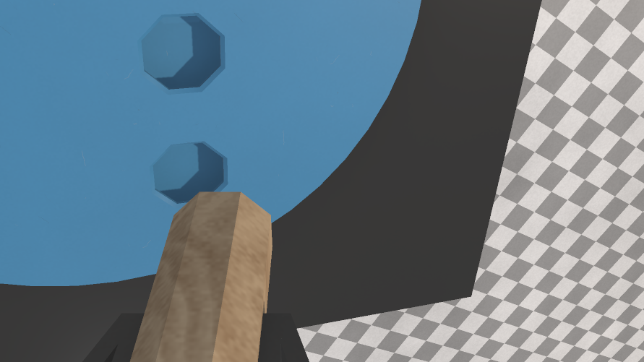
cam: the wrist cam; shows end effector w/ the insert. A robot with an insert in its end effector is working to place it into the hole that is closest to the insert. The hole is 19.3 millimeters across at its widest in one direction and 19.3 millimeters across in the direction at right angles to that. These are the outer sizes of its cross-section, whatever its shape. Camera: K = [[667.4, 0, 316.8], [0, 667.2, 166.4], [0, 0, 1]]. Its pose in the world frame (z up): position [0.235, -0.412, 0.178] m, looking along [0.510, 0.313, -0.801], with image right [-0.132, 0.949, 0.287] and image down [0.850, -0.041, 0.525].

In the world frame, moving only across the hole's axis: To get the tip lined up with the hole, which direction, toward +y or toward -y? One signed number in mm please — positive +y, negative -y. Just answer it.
1
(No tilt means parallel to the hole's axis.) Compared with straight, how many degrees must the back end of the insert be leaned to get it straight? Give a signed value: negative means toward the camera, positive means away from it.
+3°
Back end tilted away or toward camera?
toward
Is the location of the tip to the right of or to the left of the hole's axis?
Left
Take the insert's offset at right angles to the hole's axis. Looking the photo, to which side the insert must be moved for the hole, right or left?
Right
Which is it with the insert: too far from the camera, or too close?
Too far from the camera, 5 mm.
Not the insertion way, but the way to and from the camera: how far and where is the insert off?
5 mm too far from the camera
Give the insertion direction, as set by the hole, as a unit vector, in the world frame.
[0.00, 0.00, -1.00]
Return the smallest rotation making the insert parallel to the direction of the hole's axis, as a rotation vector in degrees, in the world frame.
[-17, -2, 0]
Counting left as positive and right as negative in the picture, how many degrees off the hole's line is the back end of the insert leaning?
16°
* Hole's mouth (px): (182, 54)
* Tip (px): (223, 230)
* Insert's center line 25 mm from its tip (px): (203, 338)
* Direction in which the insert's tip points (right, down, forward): [0.00, -0.54, 0.84]
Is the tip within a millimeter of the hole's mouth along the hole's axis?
No
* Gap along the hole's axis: 66 mm
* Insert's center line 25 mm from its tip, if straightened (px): (253, 334)
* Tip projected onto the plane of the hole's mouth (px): (178, 75)
